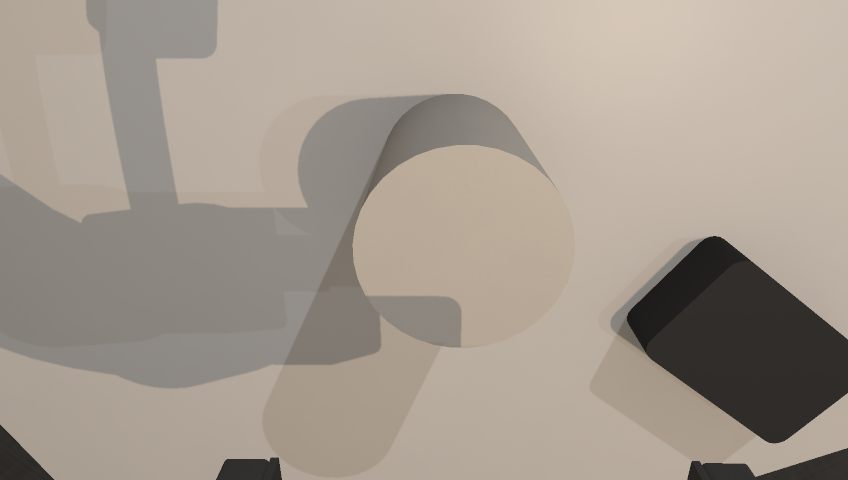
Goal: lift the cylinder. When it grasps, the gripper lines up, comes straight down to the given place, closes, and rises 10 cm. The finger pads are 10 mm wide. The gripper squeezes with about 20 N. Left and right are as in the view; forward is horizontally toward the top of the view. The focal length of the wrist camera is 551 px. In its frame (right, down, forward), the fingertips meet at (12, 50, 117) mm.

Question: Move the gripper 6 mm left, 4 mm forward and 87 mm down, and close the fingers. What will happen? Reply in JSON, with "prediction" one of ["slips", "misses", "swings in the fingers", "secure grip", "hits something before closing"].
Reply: {"prediction": "slips"}

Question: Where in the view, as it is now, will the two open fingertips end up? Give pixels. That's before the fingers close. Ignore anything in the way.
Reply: (327, 275) and (568, 276)
